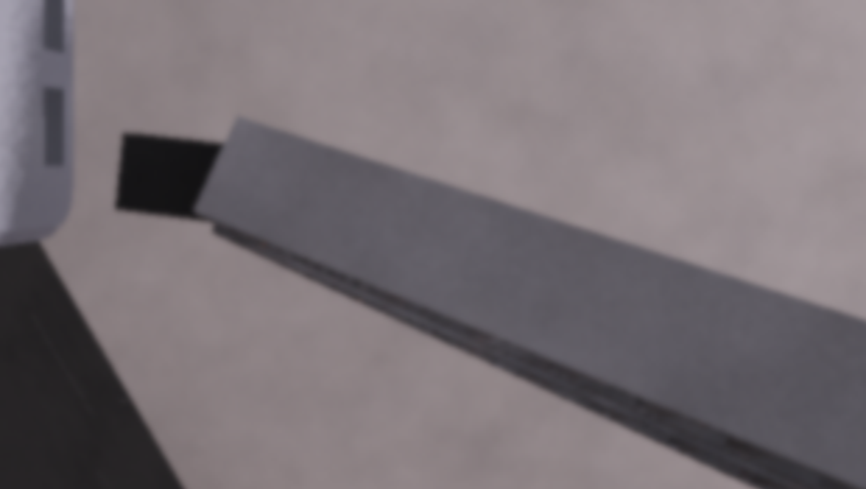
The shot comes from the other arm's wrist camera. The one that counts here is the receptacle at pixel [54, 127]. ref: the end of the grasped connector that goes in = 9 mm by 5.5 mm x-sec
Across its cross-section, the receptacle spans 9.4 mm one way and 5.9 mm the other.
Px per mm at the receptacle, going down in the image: 8.5
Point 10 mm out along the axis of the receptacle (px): x=135, y=126
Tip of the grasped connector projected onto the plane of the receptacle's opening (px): x=54, y=170

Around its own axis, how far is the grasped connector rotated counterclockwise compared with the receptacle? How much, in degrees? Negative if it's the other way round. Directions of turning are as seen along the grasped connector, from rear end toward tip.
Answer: 0.4

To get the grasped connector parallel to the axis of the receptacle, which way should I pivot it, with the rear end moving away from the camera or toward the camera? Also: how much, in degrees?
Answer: Away, 0.6 degrees
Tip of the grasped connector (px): x=125, y=170

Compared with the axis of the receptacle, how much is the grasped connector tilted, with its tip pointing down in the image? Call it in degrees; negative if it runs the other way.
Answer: -6.6

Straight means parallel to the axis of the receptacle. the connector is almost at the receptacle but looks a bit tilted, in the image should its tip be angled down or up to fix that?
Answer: its tip should be angled down.

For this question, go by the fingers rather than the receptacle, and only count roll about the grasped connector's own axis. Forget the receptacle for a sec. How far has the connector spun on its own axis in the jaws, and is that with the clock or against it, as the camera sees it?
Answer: 14.1 degrees against the clock

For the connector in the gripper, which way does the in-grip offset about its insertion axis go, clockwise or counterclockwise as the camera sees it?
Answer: counterclockwise
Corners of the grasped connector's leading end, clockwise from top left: x=121, y=131, x=137, y=132, x=129, y=208, x=113, y=210
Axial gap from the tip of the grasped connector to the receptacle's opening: 9 mm
